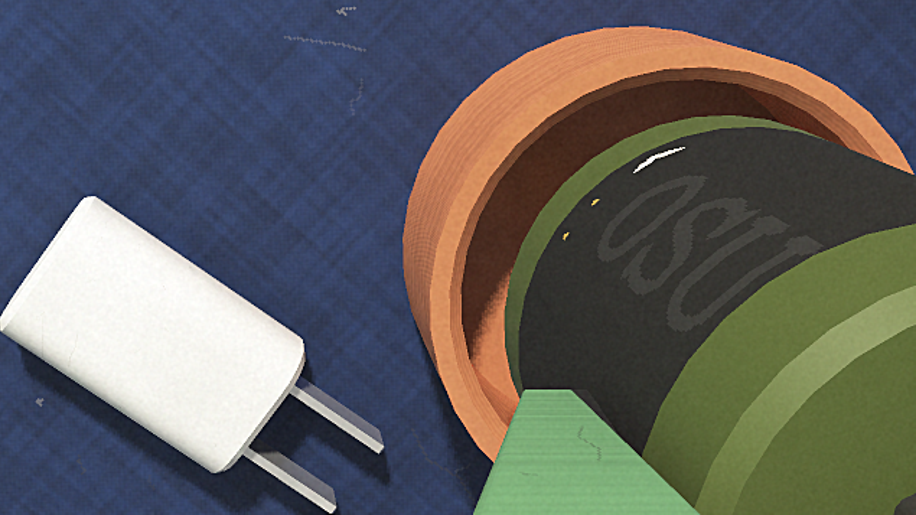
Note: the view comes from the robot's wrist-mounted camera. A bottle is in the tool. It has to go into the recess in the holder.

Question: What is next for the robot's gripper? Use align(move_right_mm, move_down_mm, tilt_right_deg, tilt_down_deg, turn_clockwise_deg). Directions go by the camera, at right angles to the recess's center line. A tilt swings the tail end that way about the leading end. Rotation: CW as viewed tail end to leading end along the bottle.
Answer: align(0.8, 1.2, 0, 0, 0)
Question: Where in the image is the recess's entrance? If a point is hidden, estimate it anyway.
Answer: (683, 299)
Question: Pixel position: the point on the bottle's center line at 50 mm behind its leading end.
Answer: (898, 482)
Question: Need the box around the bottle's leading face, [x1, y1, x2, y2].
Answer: [516, 128, 892, 489]
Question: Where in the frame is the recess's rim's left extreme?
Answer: (463, 299)
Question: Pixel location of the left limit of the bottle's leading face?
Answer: (516, 313)
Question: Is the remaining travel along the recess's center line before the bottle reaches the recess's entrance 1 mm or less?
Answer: no
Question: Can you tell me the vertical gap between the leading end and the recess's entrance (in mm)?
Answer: 9.9 mm
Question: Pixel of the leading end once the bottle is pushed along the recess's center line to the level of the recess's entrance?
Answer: (678, 291)
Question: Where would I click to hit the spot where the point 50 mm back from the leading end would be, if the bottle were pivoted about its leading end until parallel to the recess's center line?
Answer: (898, 482)
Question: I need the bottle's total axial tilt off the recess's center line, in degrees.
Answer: 0°
